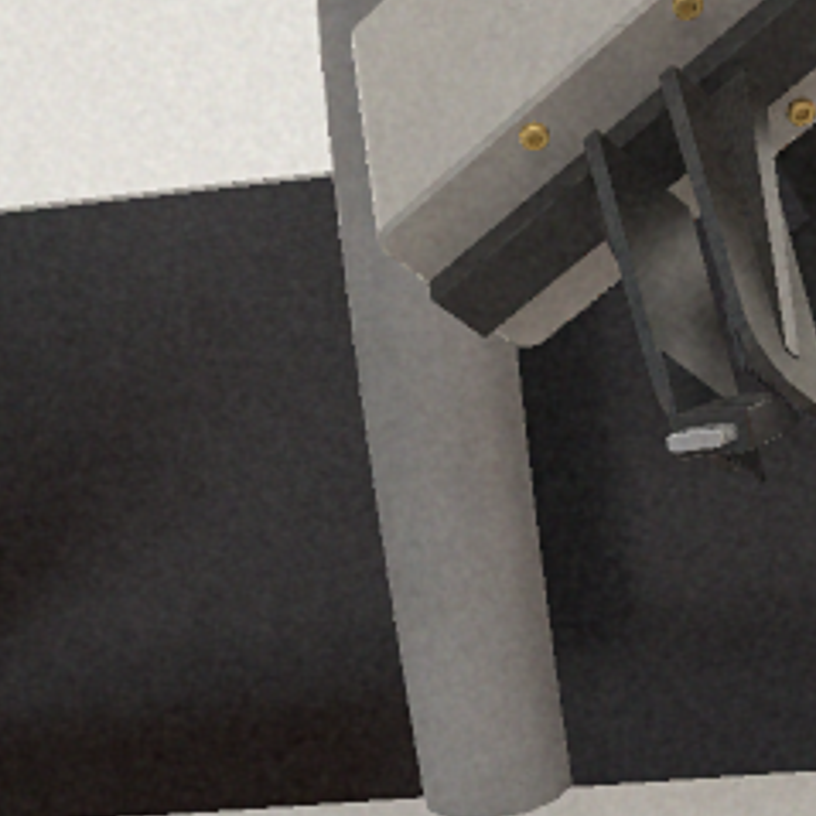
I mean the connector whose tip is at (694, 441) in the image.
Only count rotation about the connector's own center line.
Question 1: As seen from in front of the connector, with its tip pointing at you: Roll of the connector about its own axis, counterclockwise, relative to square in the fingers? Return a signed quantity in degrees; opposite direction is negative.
-28
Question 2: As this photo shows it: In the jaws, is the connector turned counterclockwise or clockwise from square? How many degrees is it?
Clockwise, 28°
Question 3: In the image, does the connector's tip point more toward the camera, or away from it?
Toward
